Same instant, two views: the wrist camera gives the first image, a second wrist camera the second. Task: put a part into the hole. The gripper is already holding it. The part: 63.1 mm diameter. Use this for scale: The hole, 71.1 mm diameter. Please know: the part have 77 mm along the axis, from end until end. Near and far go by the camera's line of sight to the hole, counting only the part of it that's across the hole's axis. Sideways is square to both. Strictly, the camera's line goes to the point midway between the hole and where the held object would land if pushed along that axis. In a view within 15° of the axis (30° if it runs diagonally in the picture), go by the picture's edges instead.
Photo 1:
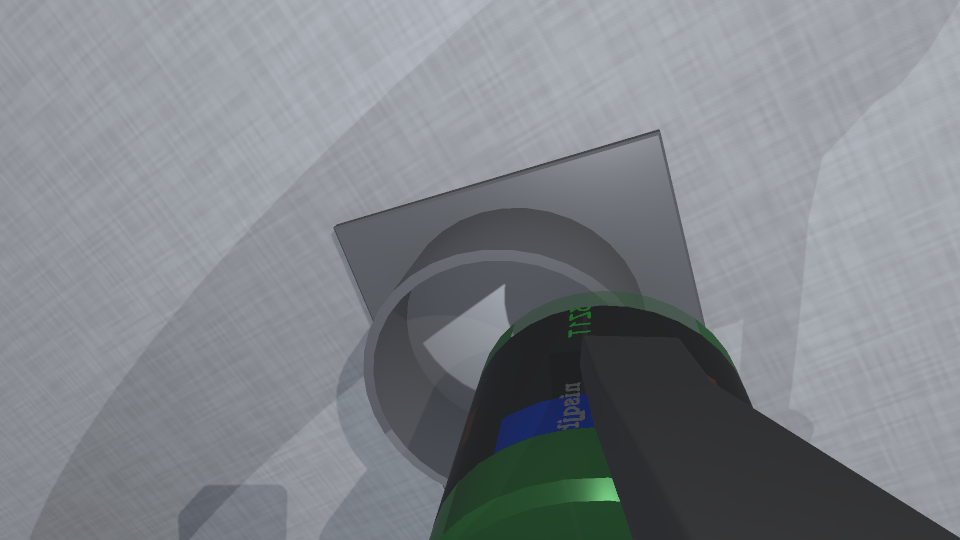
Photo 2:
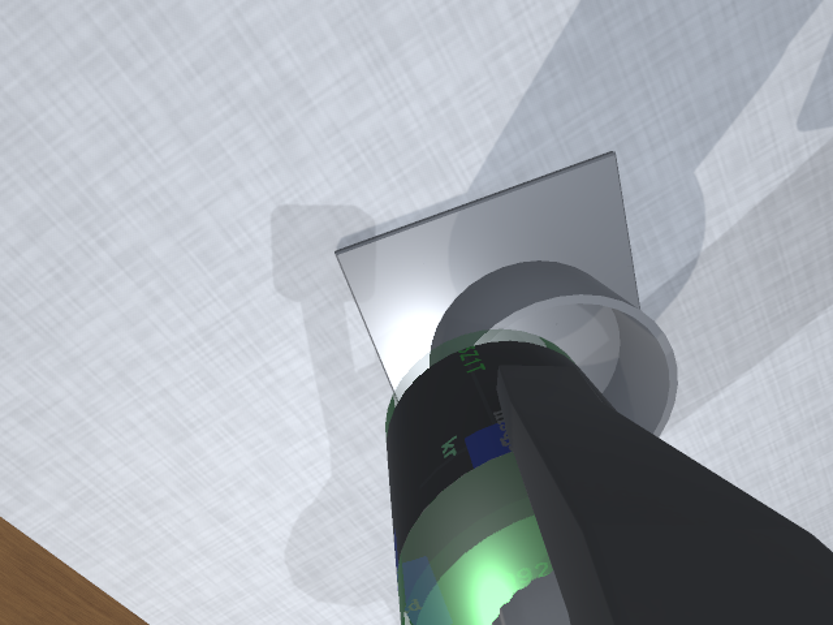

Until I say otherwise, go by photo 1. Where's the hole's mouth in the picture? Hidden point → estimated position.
(504, 388)
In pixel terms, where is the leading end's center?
(605, 404)
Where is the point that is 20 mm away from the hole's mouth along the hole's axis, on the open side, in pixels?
(493, 436)
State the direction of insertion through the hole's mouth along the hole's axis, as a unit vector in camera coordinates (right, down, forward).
[0.17, -0.37, 0.91]
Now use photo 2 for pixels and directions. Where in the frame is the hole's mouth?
(562, 407)
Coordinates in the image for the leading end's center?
(487, 419)
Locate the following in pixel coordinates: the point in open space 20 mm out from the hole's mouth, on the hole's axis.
(590, 446)
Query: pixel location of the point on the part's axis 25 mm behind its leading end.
(510, 475)
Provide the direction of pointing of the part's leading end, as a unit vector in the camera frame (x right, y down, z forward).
[-0.11, -0.38, 0.92]
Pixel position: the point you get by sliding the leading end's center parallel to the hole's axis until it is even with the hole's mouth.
(484, 413)
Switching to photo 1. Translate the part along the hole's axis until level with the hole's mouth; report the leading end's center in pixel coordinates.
(605, 396)
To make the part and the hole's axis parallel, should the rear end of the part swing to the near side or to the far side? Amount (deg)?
0.0°
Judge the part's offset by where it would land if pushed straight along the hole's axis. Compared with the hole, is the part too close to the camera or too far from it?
Too close
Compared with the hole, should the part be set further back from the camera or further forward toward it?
Further back
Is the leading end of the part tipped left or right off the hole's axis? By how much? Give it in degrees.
0.0°
